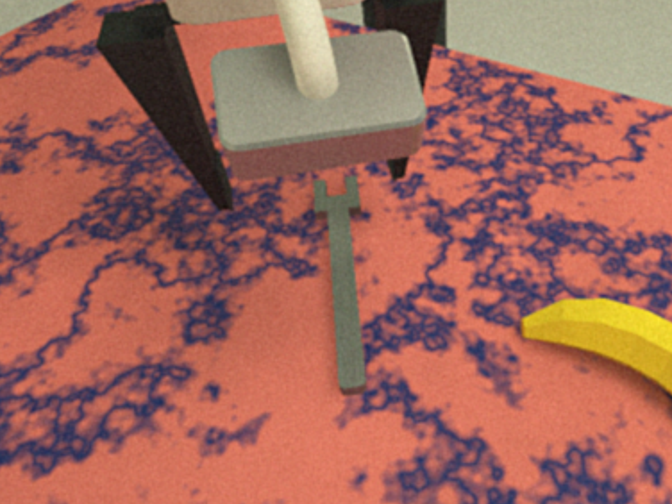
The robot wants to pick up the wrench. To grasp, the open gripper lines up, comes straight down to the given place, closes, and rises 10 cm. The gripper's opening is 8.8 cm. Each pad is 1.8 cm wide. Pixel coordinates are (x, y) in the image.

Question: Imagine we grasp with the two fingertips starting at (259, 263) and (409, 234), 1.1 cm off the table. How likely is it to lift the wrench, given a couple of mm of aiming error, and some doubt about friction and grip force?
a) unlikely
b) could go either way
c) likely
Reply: a
